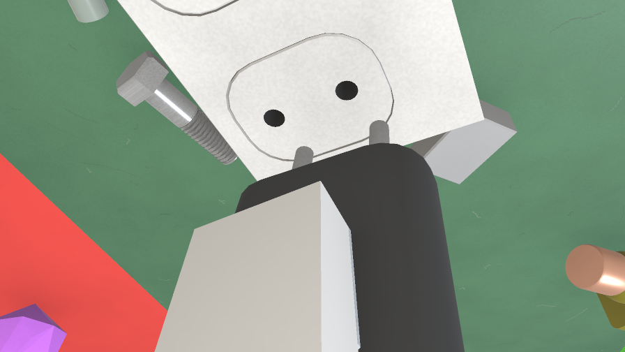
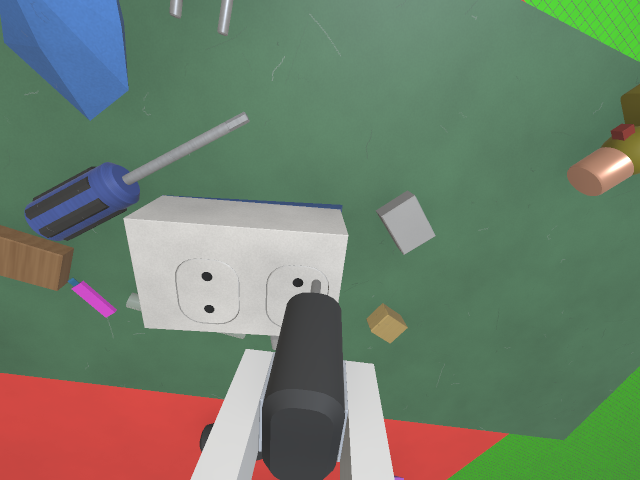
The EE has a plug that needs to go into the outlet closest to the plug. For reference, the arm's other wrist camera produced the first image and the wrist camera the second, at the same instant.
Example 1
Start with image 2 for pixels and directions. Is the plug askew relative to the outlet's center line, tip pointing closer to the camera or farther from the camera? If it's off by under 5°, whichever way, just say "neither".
neither
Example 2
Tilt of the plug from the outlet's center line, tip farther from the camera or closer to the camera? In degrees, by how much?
closer, 1°
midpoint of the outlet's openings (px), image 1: (309, 104)
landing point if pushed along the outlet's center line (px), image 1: (340, 125)
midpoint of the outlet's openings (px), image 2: (296, 299)
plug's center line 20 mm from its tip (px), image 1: (334, 197)
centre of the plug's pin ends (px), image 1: (340, 140)
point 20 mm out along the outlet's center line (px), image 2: (294, 326)
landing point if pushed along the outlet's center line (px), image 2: (314, 292)
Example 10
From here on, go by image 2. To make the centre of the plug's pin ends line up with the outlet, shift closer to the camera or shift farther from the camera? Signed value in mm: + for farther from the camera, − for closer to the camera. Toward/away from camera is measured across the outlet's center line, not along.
4
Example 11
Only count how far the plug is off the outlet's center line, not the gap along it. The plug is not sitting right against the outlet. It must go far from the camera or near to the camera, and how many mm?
Far from the camera, by 4 mm.
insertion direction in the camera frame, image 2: [-0.01, -0.41, 0.91]
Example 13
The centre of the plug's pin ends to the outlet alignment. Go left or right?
left
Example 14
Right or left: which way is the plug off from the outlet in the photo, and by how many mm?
Right, 9 mm
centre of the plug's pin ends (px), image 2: (314, 299)
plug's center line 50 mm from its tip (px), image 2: (304, 397)
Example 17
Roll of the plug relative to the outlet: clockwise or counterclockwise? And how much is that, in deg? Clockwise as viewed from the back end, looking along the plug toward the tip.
counterclockwise, 1°
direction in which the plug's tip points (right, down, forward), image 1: [0.11, -0.64, 0.76]
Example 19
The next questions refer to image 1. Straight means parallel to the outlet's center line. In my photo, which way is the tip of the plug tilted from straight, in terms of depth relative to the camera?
Away from the camera
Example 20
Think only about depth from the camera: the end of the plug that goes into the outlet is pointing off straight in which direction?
Away from the camera
